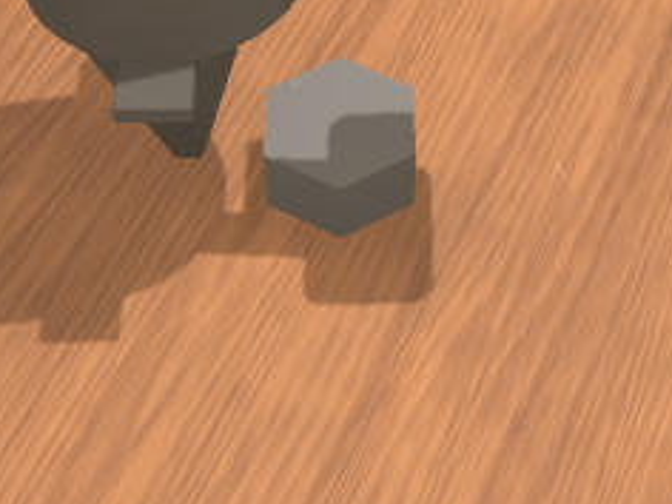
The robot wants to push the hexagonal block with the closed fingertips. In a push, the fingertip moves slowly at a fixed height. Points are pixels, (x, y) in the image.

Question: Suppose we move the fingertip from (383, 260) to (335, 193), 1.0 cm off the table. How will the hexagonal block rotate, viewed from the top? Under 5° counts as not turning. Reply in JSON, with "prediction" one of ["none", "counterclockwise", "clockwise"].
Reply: {"prediction": "clockwise"}
